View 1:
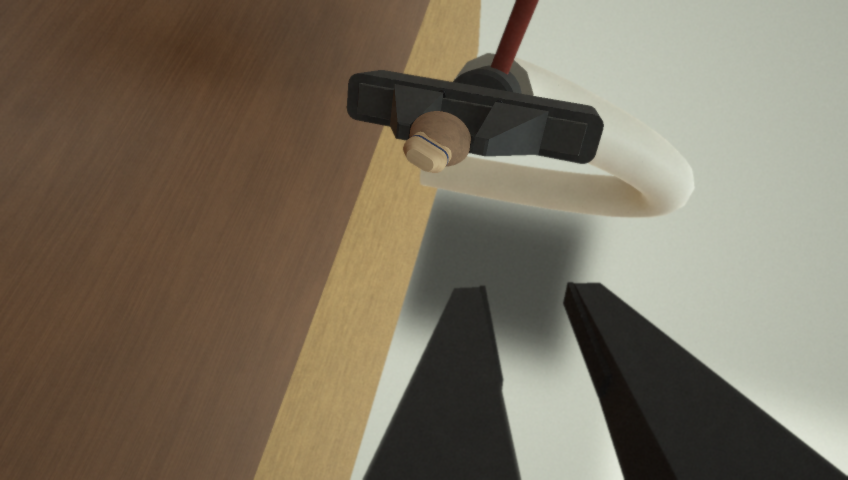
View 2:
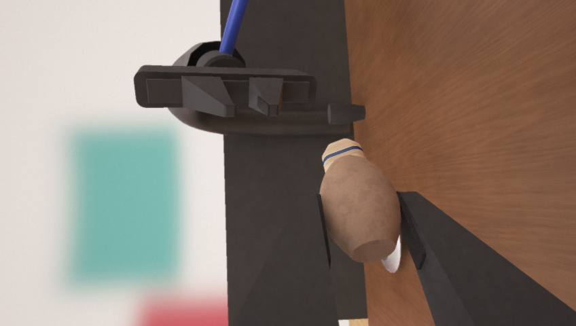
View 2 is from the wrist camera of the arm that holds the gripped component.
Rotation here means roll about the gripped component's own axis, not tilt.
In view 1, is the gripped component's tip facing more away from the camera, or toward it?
Toward
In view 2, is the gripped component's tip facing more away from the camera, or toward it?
Away
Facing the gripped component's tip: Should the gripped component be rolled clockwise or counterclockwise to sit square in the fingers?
Counterclockwise
